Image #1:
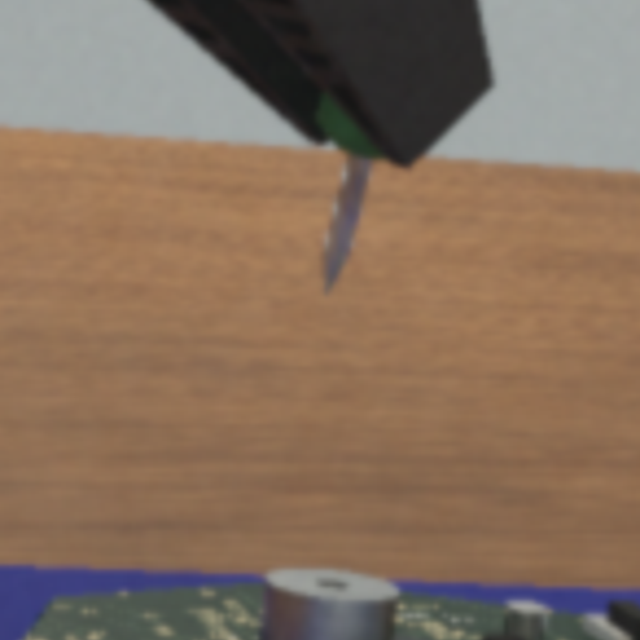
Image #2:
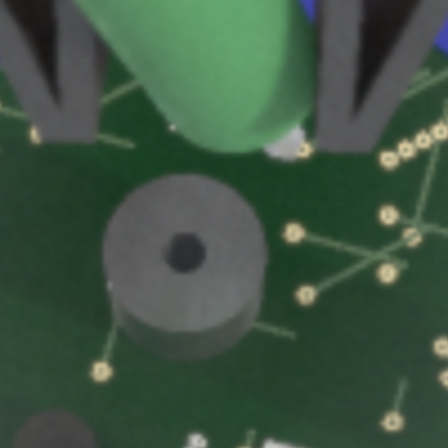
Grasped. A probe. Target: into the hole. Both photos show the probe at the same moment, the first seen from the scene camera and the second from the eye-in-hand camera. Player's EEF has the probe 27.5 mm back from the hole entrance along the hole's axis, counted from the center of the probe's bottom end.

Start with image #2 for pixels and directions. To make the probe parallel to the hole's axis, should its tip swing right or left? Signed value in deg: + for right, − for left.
-13
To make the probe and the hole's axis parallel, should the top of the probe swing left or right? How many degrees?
13° right
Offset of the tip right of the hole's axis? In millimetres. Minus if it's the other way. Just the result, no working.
+8.1
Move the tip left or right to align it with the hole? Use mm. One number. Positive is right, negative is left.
-8.1
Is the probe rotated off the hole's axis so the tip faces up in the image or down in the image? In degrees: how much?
1° down
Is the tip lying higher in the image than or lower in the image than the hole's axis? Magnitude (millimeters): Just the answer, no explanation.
0.1 mm lower
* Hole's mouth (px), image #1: (332, 584)
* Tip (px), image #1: (325, 294)
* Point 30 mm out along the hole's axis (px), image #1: (371, 283)
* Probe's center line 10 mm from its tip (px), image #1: (349, 202)
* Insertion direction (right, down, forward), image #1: [-0.12, 0.99, -0.11]
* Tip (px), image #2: (293, 156)
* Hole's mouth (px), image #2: (184, 252)
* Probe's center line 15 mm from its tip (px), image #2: (249, 85)
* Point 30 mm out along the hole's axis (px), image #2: (179, 143)
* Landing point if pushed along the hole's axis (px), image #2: (281, 254)
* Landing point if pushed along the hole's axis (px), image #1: (290, 565)
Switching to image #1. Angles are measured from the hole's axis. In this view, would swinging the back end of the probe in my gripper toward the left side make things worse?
No
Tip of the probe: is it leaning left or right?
Left.
